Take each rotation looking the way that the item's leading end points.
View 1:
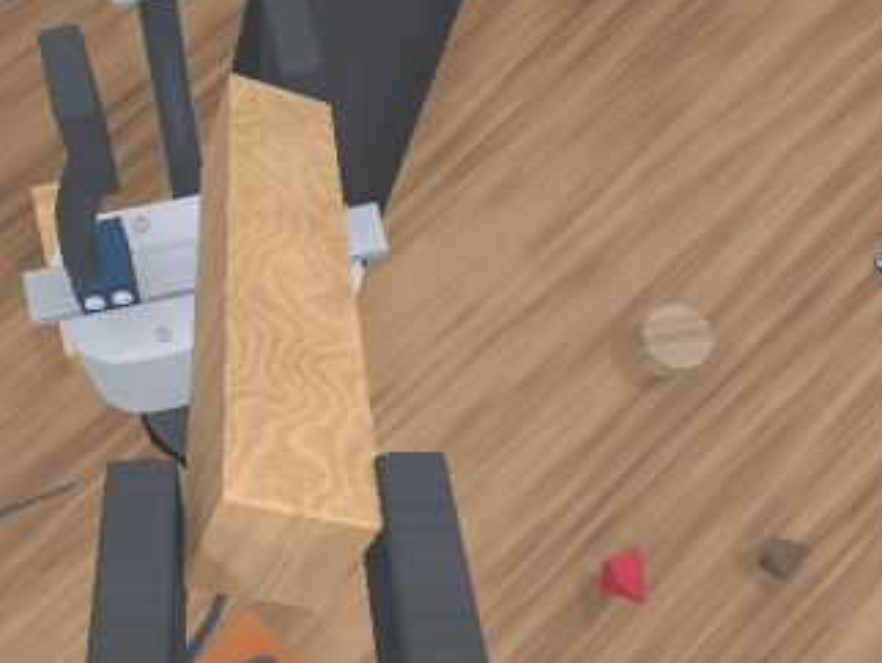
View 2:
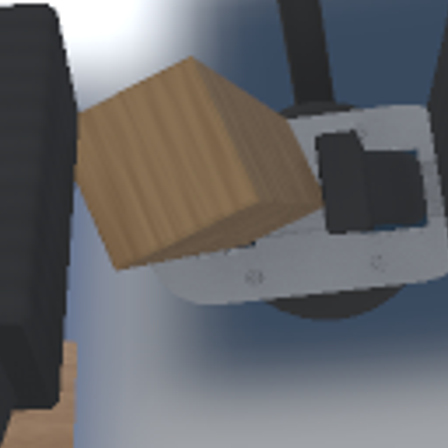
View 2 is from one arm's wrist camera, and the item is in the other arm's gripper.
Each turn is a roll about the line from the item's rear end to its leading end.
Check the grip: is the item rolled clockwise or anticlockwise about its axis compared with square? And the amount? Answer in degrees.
19° clockwise
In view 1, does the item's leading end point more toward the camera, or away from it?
Away
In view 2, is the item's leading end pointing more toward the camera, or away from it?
Toward
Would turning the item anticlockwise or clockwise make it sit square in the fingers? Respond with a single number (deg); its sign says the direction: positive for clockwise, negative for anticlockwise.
-19
